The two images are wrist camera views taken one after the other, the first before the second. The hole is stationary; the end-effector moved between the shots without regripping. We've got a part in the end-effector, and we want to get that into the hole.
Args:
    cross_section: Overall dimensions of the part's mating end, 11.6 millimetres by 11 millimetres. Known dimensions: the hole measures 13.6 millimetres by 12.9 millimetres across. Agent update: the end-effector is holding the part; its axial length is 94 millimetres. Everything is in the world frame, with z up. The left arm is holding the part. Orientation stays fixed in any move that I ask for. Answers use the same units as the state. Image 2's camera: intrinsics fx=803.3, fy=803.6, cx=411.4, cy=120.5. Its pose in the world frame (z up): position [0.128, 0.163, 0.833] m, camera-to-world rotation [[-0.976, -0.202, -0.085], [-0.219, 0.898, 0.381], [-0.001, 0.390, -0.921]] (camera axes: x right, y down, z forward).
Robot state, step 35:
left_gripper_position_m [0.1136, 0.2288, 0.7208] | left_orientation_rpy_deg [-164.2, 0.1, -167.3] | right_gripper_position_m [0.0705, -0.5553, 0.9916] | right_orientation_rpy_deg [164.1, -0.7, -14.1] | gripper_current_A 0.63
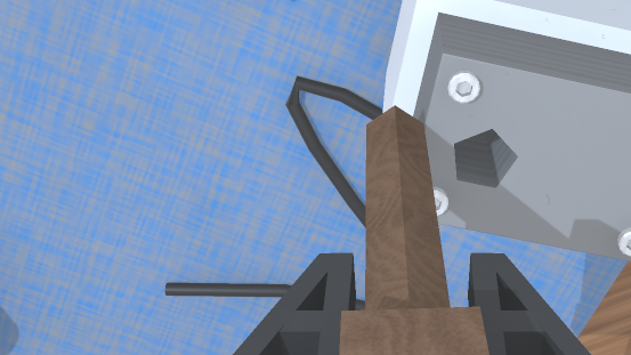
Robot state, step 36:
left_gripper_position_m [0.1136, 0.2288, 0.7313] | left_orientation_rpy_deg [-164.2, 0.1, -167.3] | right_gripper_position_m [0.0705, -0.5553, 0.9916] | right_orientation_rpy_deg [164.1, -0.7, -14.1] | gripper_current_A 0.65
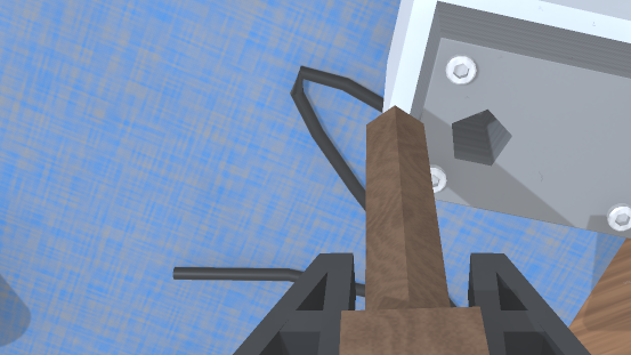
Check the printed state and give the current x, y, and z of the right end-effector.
[0.0705, -0.5553, 0.9916]
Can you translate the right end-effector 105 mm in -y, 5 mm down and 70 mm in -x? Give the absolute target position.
[0.0005, -0.6603, 0.9866]
